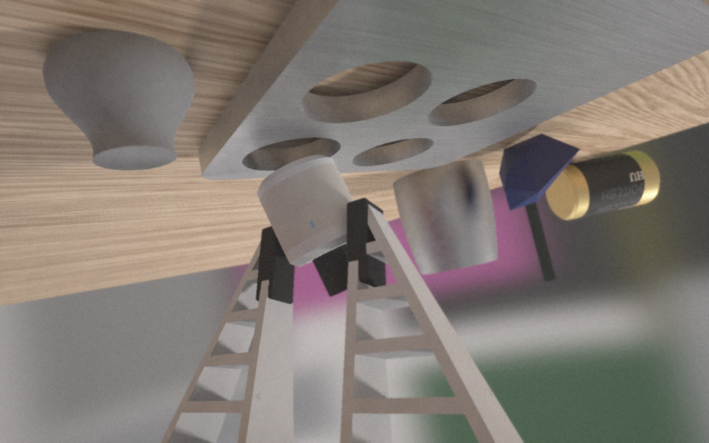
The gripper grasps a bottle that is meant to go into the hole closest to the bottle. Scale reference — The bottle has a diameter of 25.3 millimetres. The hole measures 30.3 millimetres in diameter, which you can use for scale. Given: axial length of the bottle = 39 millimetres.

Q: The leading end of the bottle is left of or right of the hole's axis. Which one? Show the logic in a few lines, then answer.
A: Leading end at (292, 172), hole at (292, 155)
Gap along the axis ≈ 5.1 mm
Pushed straight in, it lands at (289, 156)
Its miss has a component of 2.9 px left
Scale that way ≈ 3.29 px/mm
Offset = 2.9 / 3.29 = 0.9 mm
Answer: left
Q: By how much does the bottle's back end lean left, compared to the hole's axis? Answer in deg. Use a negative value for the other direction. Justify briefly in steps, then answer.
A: Leading end at (292, 172)
30 mm back along its center line: (336, 260)
If it were straight, that would be at (312, 269)
The difference has a component of 24.9 px right
At about 3.37 px/mm, that's 24.9 / 3.37 = 7.4 mm
Its back end leans asin(7.4 / 30) = 14° that way, so its leading end points left
Answer: -14
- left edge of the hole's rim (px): (243, 164)
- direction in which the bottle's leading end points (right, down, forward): [-0.44, -0.89, 0.07]
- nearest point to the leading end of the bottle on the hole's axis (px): (295, 171)
